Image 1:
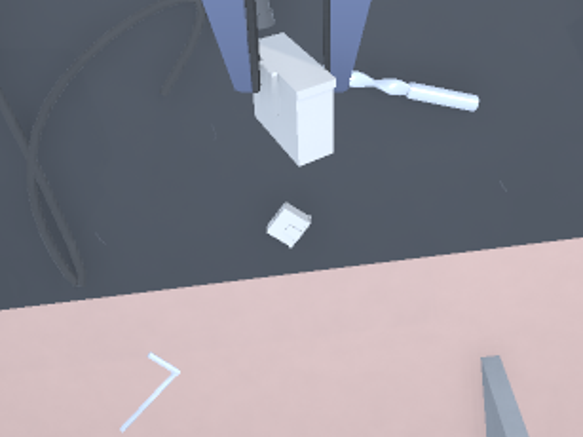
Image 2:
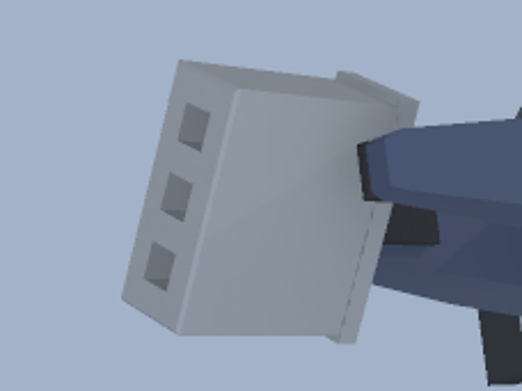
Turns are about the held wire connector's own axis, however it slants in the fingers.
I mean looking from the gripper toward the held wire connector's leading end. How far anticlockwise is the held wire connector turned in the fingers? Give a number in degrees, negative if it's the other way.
32
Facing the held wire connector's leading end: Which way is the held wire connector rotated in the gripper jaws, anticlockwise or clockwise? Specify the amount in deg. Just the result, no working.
32° clockwise
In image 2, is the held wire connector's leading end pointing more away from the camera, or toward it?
toward
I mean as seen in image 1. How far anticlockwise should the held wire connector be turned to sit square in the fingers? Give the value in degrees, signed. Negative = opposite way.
-32
